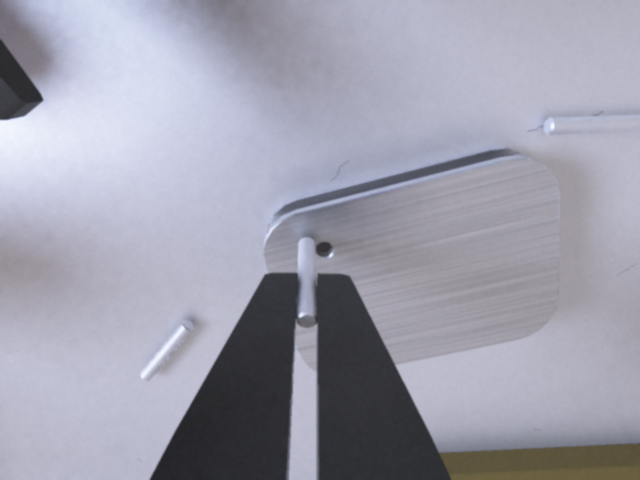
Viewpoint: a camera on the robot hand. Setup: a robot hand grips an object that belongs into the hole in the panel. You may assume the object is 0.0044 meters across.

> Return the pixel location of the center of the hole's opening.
[323, 250]
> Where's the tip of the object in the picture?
[306, 243]
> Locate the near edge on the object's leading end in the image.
[306, 237]
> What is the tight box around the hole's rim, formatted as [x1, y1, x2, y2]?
[315, 242, 332, 257]
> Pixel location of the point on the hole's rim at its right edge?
[332, 250]
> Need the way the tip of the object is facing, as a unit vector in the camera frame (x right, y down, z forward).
[-0.03, -0.53, 0.85]
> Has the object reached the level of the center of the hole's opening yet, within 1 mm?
Yes
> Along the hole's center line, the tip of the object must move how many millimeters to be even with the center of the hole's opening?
0.8 mm
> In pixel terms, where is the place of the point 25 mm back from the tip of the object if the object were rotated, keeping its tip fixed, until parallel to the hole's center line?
[304, 297]
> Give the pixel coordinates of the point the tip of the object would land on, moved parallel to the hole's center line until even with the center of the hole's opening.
[306, 242]
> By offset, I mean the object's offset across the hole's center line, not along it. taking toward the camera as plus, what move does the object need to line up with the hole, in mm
-2.6 mm
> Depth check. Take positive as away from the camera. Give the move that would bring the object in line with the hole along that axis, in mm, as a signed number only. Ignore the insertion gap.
+2.6
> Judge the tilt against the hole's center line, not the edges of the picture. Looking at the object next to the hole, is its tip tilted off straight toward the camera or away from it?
Its tip is tilted off toward the camera.
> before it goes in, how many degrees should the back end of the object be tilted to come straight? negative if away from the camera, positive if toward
+5°
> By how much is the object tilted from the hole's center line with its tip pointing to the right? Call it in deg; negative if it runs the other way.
-1
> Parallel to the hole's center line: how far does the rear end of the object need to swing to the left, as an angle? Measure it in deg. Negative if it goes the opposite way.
1
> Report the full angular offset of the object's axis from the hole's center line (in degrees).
6°
